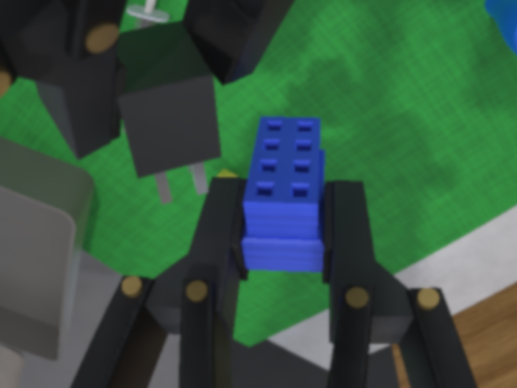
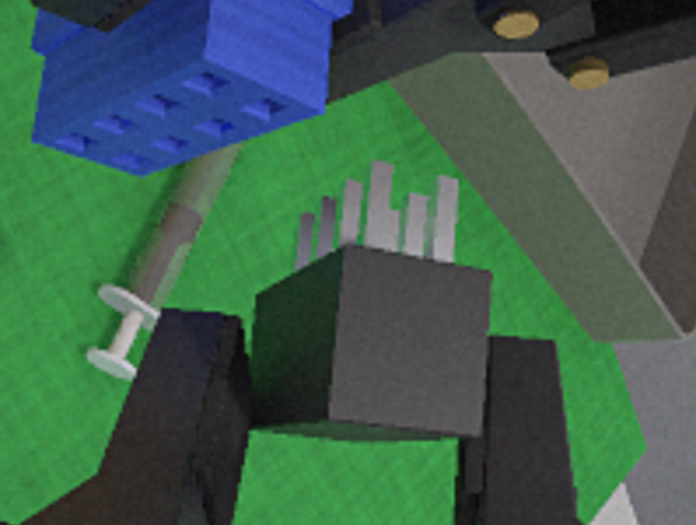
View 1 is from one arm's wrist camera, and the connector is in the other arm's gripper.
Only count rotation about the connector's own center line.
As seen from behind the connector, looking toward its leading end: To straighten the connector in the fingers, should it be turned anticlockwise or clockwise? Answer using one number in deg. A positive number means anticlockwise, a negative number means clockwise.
25
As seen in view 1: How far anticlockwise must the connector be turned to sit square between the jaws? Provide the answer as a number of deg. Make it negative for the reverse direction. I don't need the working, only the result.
25
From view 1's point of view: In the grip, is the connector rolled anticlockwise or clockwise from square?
clockwise
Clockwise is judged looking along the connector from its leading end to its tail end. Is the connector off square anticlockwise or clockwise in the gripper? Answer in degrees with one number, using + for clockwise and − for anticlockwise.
-25
